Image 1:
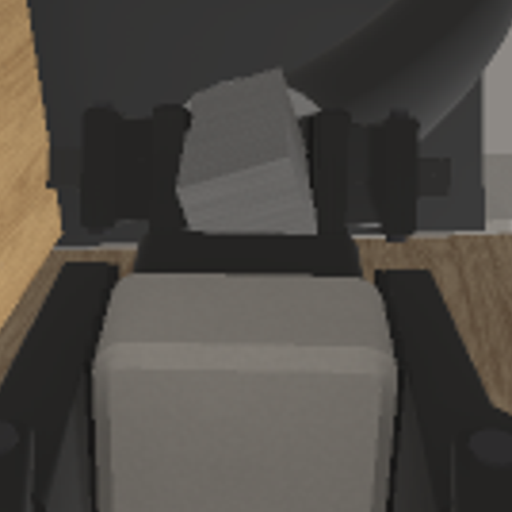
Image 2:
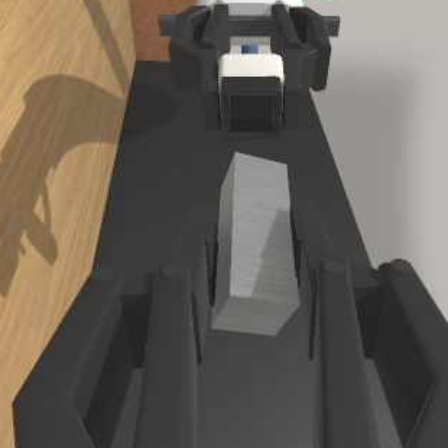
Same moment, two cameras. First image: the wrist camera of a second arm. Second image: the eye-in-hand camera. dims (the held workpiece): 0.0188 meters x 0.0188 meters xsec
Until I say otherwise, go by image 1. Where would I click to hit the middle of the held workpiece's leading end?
(249, 225)

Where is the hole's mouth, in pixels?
(246, 329)

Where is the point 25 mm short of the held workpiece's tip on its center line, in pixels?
(250, 171)

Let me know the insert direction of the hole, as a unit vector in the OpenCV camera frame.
[0.01, 0.40, -0.91]

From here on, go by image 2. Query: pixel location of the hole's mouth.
(251, 116)

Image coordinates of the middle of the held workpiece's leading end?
(252, 176)

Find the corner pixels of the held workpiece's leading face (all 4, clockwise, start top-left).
(235, 151), (286, 164), (268, 198), (220, 188)

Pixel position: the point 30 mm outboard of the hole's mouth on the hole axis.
(252, 164)

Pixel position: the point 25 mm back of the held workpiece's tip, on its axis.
(253, 231)

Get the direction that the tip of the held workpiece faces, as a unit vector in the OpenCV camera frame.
[-0.04, -0.72, 0.70]

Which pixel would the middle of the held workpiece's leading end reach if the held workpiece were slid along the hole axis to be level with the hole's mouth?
(251, 106)

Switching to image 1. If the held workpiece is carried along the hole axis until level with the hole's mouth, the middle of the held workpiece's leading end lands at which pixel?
(246, 369)

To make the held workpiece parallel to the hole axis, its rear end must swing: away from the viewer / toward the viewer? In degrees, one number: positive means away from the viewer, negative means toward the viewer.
-2.0

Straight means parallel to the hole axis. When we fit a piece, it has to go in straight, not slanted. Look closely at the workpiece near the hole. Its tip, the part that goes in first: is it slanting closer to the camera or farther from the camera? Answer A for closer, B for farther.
A

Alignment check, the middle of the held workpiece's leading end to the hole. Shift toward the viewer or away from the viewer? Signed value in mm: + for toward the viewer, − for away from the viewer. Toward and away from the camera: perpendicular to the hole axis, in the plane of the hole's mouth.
+5.7

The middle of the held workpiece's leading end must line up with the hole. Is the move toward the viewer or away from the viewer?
toward

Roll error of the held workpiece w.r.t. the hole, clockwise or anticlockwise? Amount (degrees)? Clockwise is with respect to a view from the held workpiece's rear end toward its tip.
18.7° clockwise

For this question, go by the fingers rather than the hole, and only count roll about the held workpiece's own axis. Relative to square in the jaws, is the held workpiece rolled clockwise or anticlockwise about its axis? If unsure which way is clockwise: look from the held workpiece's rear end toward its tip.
clockwise

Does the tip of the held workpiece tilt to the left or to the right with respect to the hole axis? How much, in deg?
0.4° right

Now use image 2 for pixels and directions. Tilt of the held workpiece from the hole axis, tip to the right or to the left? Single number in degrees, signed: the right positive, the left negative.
+0.4
